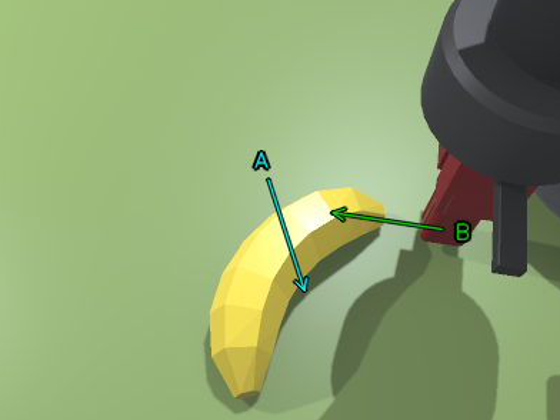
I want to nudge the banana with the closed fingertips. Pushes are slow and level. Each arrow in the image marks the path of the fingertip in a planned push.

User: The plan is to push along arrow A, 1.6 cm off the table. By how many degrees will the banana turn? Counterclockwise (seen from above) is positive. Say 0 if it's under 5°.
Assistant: -33
